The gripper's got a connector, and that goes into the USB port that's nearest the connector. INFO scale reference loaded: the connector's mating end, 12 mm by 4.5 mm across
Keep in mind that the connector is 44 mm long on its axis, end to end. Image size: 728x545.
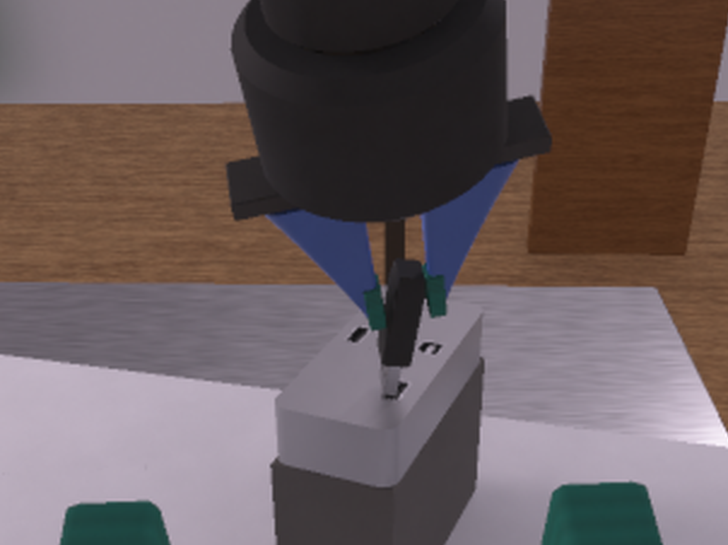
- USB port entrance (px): [396, 390]
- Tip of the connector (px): [387, 385]
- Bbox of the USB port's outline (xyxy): [383, 380, 409, 400]
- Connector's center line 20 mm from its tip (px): [397, 334]
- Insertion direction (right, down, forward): [0.02, 0.84, 0.55]
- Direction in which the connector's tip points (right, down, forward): [-0.13, 0.78, 0.61]
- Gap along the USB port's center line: 2.1 mm
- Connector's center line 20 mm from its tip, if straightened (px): [388, 331]
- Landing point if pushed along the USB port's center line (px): [387, 390]
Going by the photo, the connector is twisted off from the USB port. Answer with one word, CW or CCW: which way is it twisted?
CCW
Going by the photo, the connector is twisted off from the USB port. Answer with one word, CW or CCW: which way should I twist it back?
CW
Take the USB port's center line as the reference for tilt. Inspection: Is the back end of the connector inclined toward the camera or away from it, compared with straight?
The back end is inclined 5° toward the camera.
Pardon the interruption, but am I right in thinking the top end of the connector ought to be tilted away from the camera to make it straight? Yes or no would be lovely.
Yes
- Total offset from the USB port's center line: 3.0 mm
